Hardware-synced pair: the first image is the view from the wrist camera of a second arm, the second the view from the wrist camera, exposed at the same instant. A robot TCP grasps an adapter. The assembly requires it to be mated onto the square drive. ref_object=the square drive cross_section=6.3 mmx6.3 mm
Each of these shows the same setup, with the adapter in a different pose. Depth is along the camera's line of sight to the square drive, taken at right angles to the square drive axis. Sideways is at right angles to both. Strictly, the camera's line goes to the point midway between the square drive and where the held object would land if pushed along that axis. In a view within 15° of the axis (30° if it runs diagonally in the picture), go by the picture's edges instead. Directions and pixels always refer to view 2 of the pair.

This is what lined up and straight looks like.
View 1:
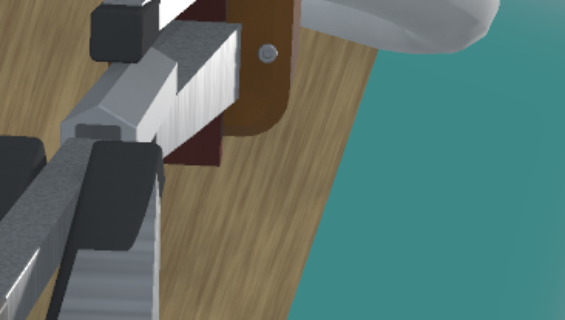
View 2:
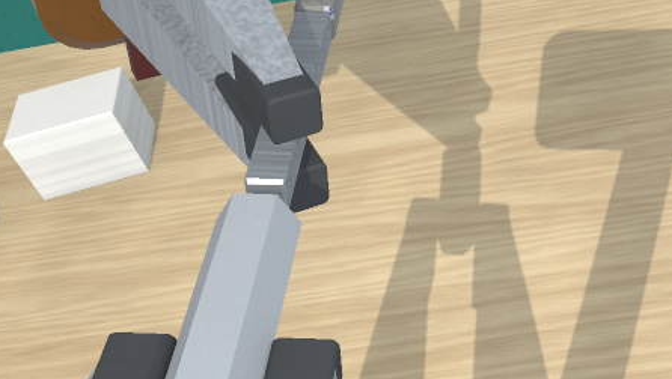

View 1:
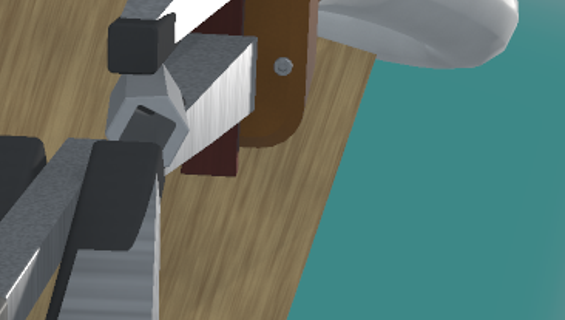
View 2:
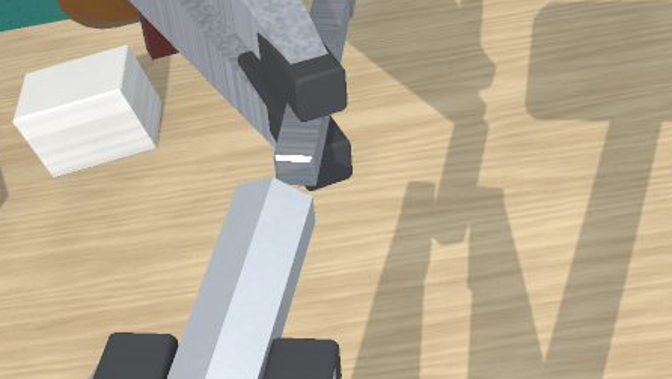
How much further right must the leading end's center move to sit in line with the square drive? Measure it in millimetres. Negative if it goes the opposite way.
1.5
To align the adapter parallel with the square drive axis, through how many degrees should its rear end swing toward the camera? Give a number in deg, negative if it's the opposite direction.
12
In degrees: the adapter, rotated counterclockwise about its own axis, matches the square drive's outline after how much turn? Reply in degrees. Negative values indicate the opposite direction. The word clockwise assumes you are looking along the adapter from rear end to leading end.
-27
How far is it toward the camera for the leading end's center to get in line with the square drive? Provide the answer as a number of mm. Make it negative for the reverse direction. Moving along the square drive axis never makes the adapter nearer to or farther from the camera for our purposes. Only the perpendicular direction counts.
-5.6
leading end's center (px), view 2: [277, 201]
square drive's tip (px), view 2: [294, 173]
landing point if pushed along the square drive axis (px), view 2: [290, 145]

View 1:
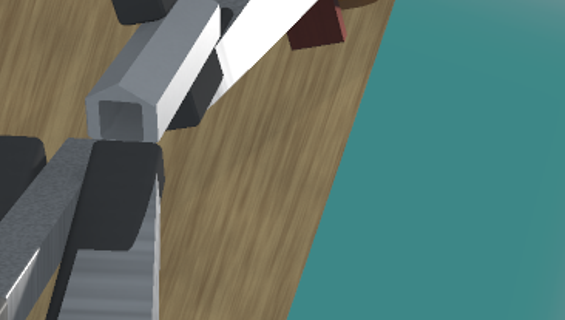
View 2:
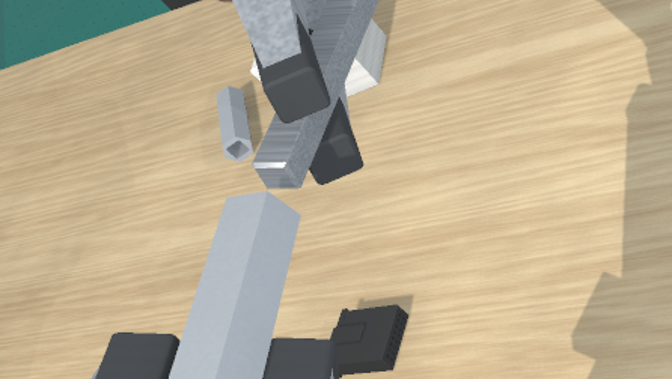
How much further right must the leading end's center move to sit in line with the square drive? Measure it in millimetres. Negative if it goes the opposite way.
-0.5
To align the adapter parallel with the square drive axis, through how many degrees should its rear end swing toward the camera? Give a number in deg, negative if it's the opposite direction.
-13
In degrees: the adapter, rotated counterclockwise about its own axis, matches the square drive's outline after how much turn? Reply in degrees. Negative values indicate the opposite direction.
1
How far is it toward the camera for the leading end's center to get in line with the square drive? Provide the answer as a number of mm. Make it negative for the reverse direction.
-3.3
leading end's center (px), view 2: [260, 220]
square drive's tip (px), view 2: [275, 178]
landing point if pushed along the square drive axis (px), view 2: [283, 168]

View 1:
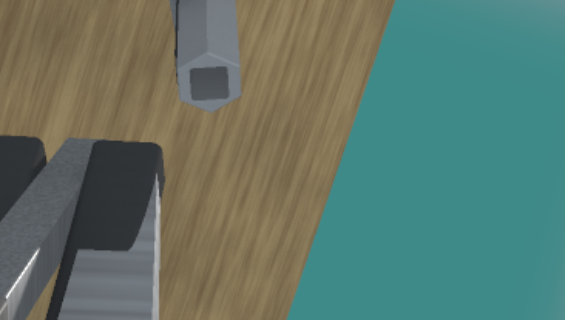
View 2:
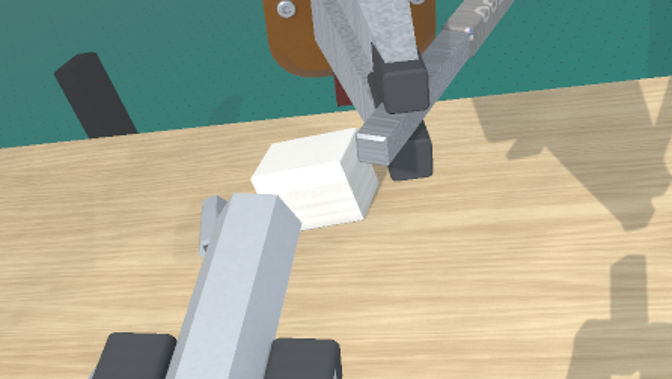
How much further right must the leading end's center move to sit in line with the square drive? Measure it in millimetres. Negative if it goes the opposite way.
7.0
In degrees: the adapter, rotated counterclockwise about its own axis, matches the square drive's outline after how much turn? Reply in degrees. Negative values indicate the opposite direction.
4
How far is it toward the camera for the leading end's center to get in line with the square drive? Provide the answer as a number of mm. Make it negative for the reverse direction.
-9.4
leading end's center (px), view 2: [259, 219]
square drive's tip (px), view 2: [370, 151]
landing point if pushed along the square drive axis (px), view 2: [367, 96]
